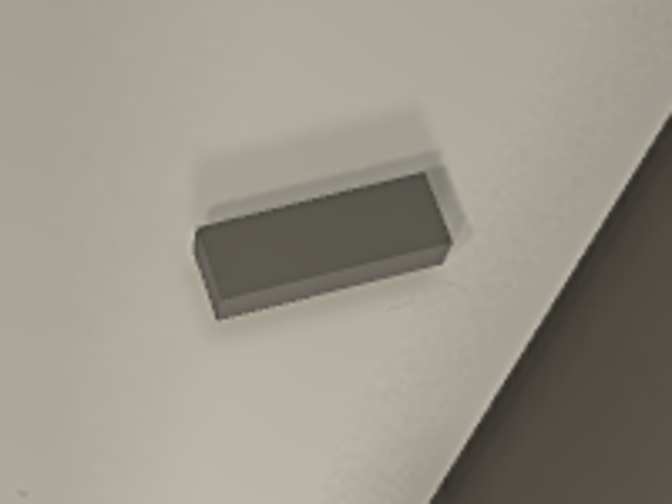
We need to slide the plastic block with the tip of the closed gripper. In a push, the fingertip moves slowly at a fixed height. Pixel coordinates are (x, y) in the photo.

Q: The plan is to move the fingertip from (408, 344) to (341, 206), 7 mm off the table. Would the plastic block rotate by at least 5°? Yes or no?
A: Yes

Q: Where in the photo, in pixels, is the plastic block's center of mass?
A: (320, 246)
